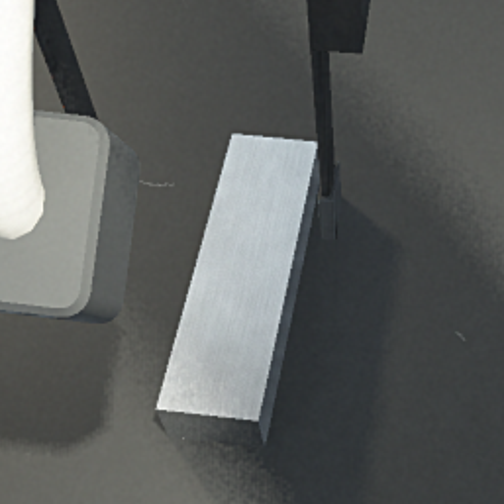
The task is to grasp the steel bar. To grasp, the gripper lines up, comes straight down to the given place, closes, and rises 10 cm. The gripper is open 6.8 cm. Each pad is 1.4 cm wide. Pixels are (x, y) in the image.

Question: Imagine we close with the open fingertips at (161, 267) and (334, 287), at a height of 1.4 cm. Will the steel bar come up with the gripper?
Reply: Yes
